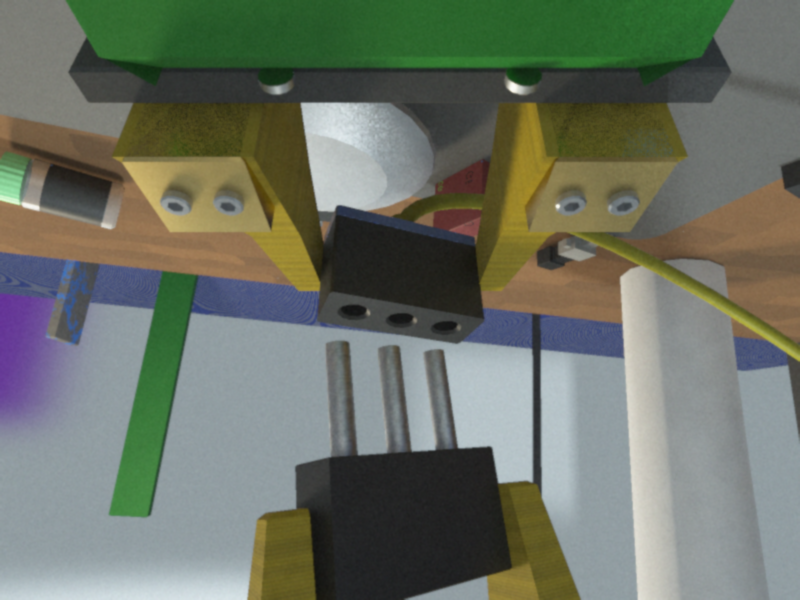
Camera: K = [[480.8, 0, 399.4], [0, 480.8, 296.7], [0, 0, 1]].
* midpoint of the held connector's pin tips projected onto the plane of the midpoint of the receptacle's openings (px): [388, 293]
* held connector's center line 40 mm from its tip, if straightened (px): [388, 570]
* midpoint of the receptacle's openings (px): [401, 320]

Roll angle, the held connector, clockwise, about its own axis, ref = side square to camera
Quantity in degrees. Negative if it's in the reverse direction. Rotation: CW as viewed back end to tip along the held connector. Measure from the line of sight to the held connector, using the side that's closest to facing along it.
+36

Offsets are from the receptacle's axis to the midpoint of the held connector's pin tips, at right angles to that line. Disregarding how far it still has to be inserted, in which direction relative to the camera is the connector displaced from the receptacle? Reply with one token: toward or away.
toward

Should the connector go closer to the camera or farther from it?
Farther
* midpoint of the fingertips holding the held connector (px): [405, 495]

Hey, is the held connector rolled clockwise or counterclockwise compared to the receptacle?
clockwise

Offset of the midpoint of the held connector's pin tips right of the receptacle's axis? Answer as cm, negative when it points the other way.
-0.29

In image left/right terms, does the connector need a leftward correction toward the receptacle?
No
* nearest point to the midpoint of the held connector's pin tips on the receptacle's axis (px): [402, 371]
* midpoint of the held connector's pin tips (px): [388, 348]
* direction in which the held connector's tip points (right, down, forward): [-0.11, -0.93, 0.36]
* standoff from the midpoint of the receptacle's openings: 1.34 cm

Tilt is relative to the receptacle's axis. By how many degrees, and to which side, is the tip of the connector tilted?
6° to the left

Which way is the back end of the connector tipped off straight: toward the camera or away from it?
The back end is tipped away from the camera.

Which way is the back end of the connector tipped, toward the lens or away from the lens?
Away from the lens

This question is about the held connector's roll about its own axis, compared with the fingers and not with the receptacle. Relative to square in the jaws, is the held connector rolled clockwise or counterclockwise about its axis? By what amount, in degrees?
clockwise, 12 degrees
